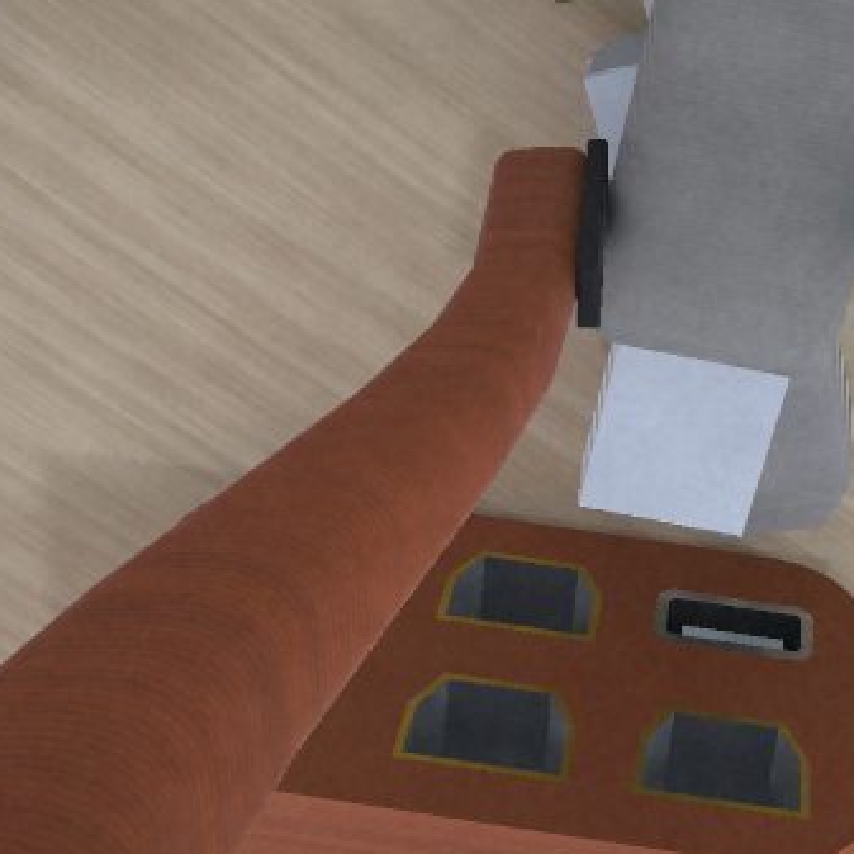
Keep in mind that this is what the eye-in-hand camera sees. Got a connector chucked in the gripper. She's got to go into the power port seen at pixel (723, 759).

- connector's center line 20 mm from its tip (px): [719, 270]
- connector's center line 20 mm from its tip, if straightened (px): [689, 264]
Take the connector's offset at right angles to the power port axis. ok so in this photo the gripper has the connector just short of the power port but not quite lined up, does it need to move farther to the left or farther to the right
farther to the right
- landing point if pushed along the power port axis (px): [626, 747]
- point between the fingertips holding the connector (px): [740, 167]
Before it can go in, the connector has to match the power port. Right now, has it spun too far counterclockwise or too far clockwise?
counterclockwise
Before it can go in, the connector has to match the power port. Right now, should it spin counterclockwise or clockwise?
clockwise
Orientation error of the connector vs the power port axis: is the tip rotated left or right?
left
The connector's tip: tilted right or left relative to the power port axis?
left
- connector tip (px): [659, 488]
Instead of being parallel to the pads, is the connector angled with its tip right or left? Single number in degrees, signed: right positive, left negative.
-13
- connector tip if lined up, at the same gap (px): [765, 501]
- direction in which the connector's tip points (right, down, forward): [-0.22, 0.88, 0.41]
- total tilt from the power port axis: 7°
